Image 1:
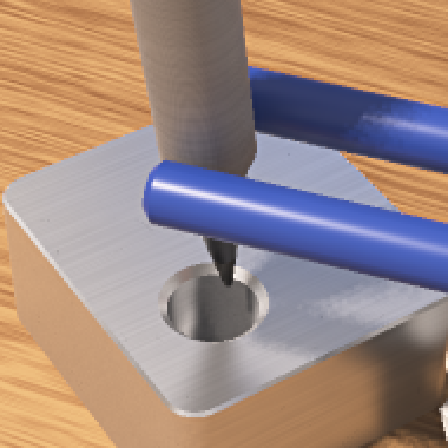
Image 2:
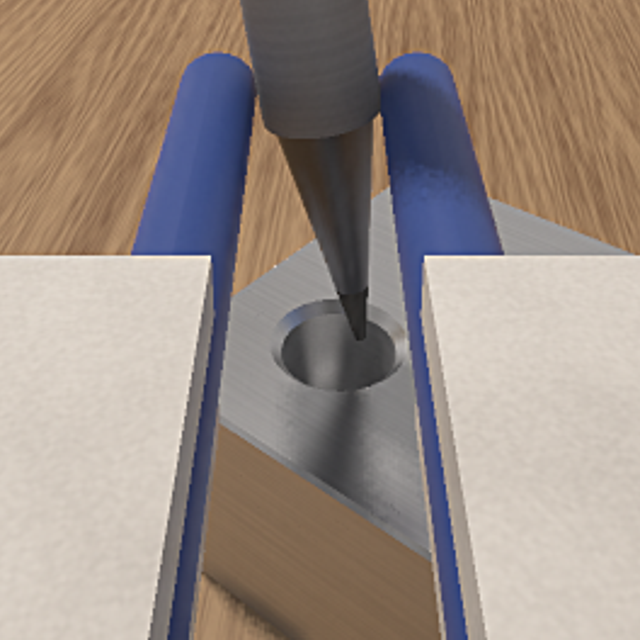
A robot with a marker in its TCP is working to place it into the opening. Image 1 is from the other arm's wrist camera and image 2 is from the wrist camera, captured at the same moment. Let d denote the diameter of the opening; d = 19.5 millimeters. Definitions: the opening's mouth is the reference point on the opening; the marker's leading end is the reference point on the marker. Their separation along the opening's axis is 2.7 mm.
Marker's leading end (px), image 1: (228, 283)
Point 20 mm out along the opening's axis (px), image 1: (214, 231)
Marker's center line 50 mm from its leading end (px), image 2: (313, 57)
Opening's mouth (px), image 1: (213, 301)
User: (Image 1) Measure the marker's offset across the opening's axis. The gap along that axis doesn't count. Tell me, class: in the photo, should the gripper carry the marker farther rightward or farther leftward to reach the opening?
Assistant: It should carry it farther leftward.
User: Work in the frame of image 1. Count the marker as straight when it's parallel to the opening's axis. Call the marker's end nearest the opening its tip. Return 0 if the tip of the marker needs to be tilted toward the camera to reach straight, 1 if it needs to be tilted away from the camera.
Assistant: 0
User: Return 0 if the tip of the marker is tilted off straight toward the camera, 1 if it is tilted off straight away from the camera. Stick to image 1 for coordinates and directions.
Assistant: 1
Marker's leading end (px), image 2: (360, 337)
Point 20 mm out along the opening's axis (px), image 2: (339, 242)
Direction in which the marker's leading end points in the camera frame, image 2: [0.15, 0.93, 0.34]
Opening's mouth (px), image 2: (338, 342)
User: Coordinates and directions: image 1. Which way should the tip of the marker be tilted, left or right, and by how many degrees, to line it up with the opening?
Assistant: Left, 6 degrees
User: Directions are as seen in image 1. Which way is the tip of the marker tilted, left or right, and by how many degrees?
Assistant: Right, 6 degrees
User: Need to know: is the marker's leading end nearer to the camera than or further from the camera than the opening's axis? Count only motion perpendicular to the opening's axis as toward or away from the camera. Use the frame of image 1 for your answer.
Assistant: Further
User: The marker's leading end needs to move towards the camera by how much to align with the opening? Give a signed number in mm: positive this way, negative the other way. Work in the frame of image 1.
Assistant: +2.8
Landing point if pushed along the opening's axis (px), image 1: (228, 292)
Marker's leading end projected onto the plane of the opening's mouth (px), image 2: (360, 350)
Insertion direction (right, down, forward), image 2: [0.00, 0.91, 0.41]
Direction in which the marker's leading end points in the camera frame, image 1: [0.10, 0.52, 0.85]
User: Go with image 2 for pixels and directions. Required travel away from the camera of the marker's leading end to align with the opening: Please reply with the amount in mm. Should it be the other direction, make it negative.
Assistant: +1.9
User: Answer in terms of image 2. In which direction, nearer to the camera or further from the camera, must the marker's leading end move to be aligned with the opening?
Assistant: Further
